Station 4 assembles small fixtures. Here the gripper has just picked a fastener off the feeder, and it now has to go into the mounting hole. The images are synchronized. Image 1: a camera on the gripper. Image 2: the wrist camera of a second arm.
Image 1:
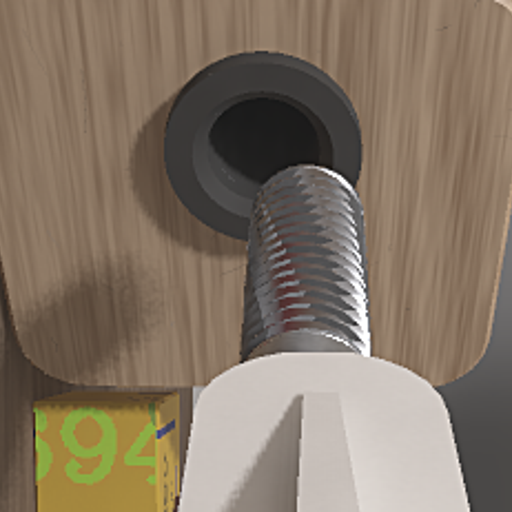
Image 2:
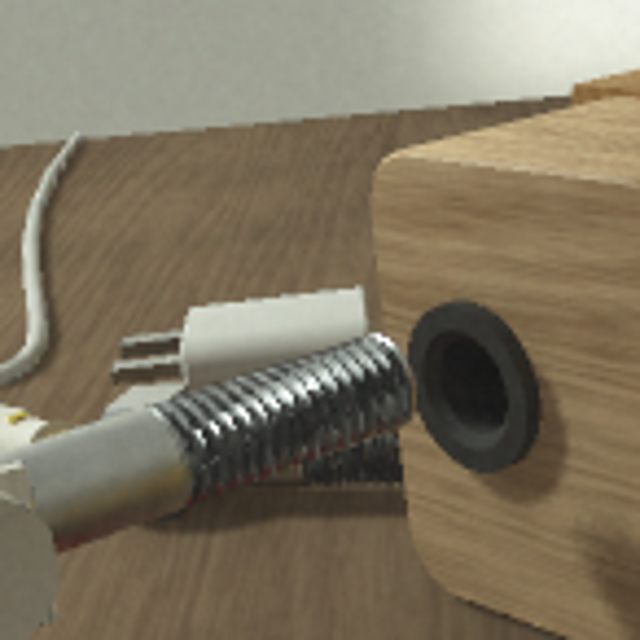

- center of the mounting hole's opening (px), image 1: (263, 158)
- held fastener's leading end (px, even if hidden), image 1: (306, 215)
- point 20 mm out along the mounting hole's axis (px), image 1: (260, 237)
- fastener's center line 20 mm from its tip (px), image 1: (306, 294)
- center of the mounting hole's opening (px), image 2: (464, 390)
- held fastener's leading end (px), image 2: (390, 379)
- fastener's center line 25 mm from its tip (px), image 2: (251, 427)
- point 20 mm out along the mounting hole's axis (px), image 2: (370, 427)
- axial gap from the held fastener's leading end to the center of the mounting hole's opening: 14.9 mm
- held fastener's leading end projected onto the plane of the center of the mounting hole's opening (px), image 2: (460, 353)
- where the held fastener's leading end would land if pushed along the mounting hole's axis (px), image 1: (306, 157)
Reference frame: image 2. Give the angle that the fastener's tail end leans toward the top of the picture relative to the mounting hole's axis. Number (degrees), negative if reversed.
1
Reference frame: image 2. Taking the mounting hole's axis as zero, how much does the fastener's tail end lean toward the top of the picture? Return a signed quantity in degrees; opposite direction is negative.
1
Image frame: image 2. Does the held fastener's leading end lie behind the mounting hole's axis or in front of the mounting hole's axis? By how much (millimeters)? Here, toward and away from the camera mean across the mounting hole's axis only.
2.4 mm in front
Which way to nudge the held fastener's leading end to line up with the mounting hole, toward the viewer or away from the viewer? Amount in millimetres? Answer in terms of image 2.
2.4 mm away
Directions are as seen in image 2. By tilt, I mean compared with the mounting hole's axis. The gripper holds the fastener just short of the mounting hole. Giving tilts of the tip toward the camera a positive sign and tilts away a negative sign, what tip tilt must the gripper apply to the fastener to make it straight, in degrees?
-4°
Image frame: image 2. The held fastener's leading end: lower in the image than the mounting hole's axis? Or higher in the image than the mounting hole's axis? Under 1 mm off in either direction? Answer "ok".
higher
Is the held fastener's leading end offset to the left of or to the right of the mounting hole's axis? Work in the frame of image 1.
right
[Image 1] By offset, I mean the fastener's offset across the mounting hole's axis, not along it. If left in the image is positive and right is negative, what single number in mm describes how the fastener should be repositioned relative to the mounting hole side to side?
+6.4 mm
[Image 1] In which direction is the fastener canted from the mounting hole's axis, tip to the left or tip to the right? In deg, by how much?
0°
